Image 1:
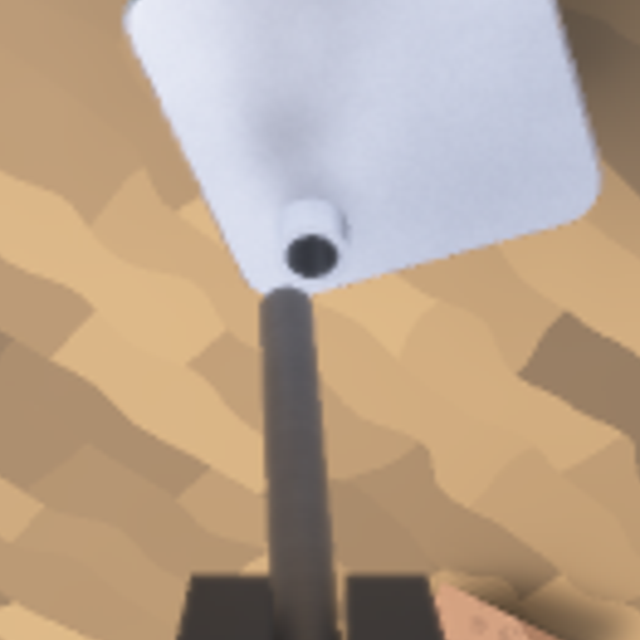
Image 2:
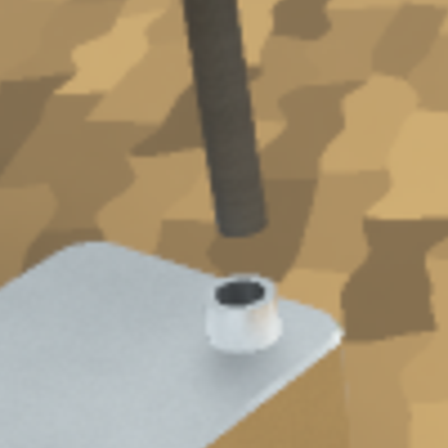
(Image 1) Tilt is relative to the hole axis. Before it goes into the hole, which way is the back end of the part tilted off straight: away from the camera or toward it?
The back end is tilted 3° toward the camera.
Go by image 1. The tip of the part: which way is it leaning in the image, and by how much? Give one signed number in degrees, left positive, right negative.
2°
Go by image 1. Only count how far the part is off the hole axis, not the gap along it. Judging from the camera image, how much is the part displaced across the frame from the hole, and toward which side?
3.1 mm toward the left
